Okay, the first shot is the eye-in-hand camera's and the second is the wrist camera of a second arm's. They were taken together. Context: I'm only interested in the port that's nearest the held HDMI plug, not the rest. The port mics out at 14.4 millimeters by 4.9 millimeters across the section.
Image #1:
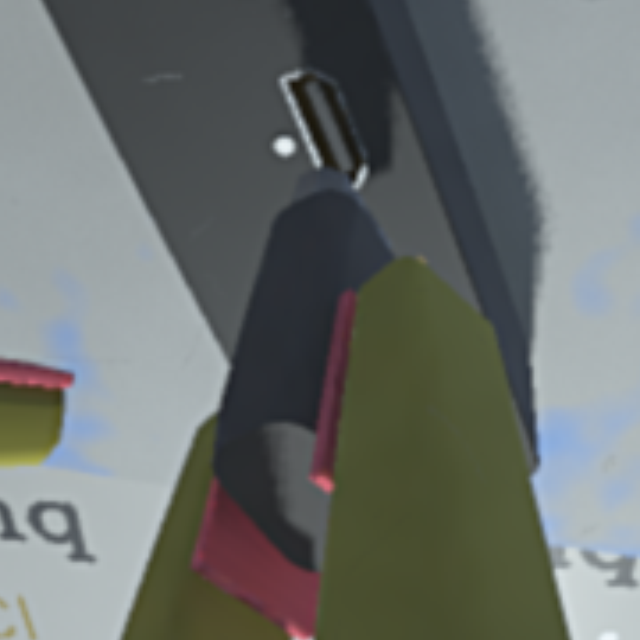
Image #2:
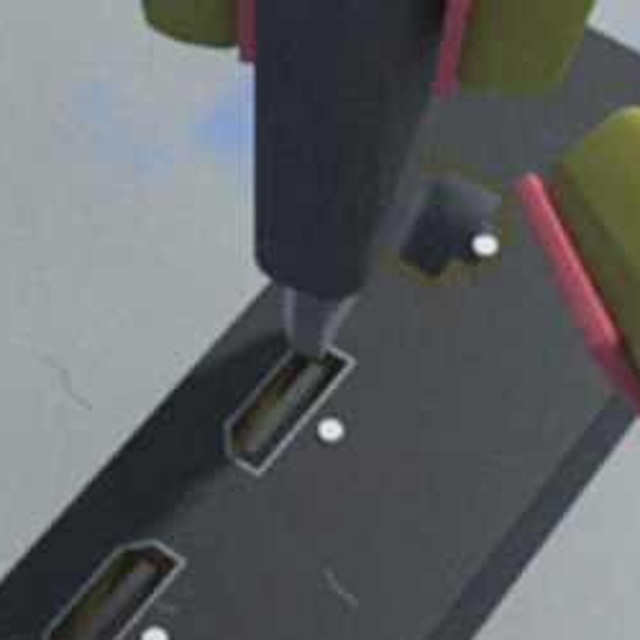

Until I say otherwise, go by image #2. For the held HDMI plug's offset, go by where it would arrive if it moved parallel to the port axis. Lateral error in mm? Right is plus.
4 mm
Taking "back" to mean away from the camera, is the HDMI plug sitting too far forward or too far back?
too far back
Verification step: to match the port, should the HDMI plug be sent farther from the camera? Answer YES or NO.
NO
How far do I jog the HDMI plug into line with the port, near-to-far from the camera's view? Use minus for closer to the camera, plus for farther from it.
-7 mm
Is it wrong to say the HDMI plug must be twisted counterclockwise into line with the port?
Yes
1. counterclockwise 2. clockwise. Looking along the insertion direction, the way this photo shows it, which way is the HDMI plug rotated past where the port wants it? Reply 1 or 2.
1
